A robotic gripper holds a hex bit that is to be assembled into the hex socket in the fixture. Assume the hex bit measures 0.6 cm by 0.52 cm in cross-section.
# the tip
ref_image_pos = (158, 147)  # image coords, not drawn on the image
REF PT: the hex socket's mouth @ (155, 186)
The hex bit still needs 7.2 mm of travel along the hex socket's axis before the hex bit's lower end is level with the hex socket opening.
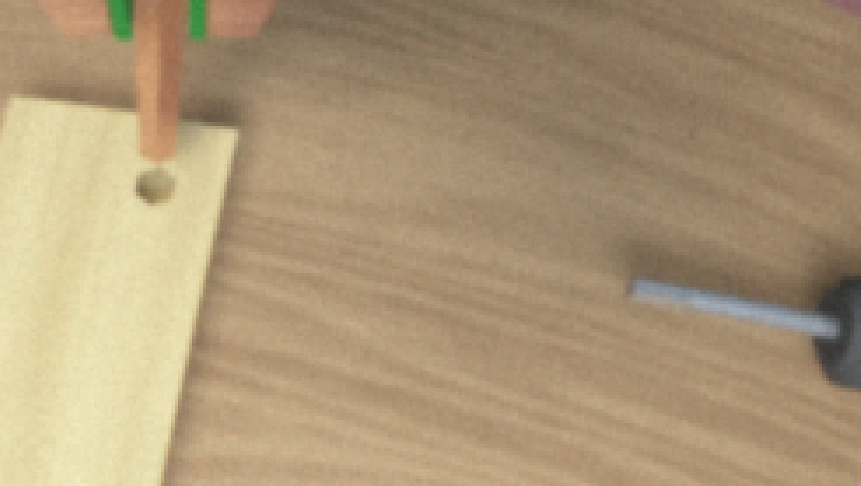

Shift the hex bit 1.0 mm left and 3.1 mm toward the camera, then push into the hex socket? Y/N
No. Swing the hex bit's top 3 deg left, pivoting on its tip. Turn it 11 deg clockwise, as seen from its top. Then make that move, and guide it straight in.
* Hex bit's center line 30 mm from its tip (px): (159, 38)
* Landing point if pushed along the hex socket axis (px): (160, 167)
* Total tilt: 3 deg
